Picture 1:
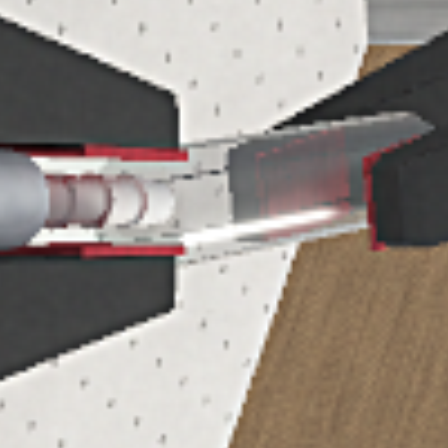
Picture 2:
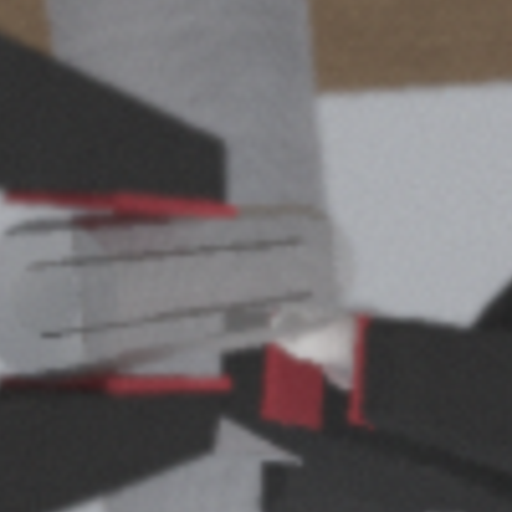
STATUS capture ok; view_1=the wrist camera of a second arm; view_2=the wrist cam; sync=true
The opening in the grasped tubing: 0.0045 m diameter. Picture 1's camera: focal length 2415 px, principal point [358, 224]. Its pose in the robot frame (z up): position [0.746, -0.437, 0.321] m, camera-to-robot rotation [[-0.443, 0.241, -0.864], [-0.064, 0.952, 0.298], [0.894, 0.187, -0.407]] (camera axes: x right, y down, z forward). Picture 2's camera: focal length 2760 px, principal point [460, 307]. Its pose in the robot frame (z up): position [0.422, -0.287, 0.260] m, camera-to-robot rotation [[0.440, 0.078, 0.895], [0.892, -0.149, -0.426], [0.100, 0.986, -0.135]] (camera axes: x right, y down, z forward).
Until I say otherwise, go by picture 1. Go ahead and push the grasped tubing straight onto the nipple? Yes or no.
No. Tilt the grasped tubing's back end 6.8° toward the bottom of the picture and 9.0° further from the camera, pivoting on its leading end. Shift the grasped tubing 0.8 mm toward the top of the picture and 3.8 mm nearer to the camera. Then slide it straight on.
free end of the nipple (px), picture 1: [155, 202]
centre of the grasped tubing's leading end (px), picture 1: [134, 213]
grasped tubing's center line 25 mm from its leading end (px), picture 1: [321, 180]
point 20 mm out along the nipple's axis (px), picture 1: [278, 204]
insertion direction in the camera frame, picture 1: [-0.43, 0.00, -0.90]
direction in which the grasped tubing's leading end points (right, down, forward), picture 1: [-0.57, 0.12, -0.82]
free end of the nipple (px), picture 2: [292, 326]
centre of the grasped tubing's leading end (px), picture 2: [295, 269]
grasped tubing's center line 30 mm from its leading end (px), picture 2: [104, 292]
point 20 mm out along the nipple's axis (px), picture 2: [210, 300]
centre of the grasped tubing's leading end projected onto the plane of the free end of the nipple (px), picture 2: [307, 274]
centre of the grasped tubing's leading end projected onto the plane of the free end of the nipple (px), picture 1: [111, 212]
